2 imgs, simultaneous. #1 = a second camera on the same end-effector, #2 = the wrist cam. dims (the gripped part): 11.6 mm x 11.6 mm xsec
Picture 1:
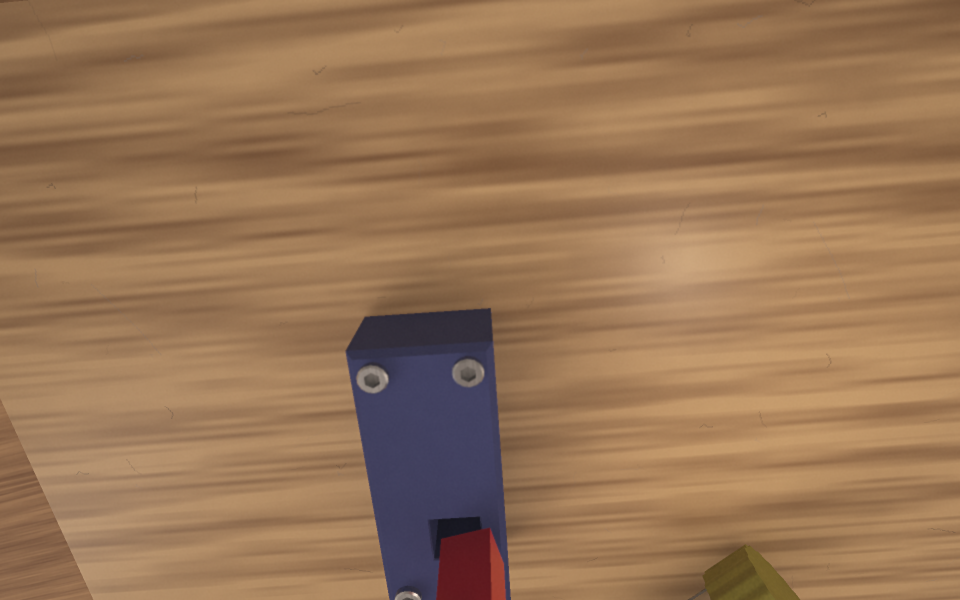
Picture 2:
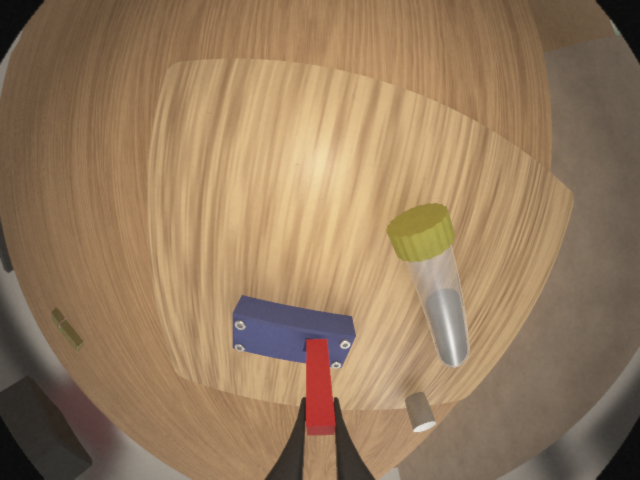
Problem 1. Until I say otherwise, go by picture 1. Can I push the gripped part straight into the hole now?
No. Roll the gripped part 13° clockwise, as seen from its back end. Shift the gripped part 3.9 mm left. Then push it straight in.
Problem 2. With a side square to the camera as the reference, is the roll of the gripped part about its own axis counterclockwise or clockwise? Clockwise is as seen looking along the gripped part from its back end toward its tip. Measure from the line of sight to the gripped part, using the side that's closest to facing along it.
counterclockwise
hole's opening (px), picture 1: (456, 538)
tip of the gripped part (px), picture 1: (472, 551)
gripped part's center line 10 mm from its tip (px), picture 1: (472, 589)
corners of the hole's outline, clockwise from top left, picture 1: (429, 520), (479, 517), (483, 556), (434, 559)
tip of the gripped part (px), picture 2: (316, 346)
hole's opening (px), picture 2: (314, 346)
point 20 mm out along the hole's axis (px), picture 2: (313, 372)
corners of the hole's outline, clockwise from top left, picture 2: (306, 338), (326, 341), (321, 354), (302, 351)
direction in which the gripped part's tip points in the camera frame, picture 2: [-0.04, -0.34, 0.94]
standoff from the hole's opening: 3.2 mm
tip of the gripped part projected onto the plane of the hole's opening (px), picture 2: (316, 342)
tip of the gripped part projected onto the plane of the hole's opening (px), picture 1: (473, 540)
